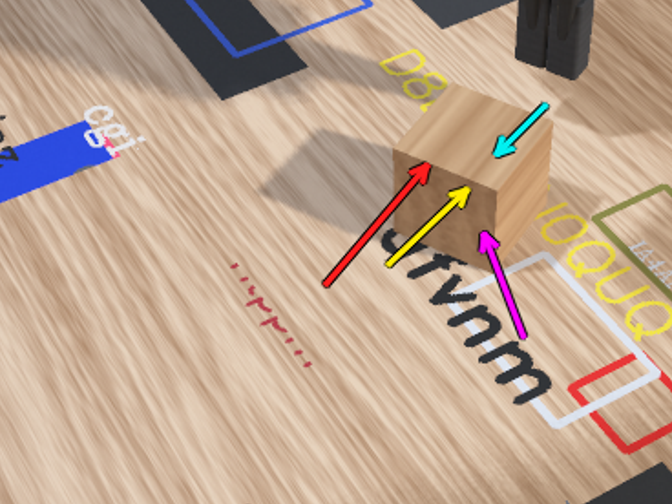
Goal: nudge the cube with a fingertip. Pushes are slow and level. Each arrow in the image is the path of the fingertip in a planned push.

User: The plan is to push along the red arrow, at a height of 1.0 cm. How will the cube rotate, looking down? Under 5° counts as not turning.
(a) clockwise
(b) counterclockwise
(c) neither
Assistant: a
